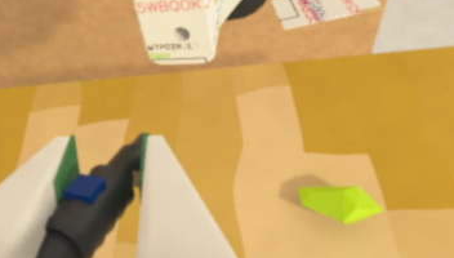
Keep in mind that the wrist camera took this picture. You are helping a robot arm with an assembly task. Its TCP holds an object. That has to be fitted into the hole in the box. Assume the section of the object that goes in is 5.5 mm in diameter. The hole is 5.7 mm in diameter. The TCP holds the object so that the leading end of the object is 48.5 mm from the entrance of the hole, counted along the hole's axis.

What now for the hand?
Swing the object's tail end 15 deg right and 13 deg away from the camera, pivoting on its tip. Move the object 0.9 mm right and 1.6 mm away from the camera. Then guide it straight in.
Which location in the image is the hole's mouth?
(181, 34)
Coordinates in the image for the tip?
(147, 141)
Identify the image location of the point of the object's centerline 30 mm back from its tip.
(79, 225)
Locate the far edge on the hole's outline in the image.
(179, 41)
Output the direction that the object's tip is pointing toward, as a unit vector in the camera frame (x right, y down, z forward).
[0.38, -0.41, 0.83]
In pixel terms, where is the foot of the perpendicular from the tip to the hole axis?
(149, 146)
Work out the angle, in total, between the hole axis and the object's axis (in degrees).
19 deg
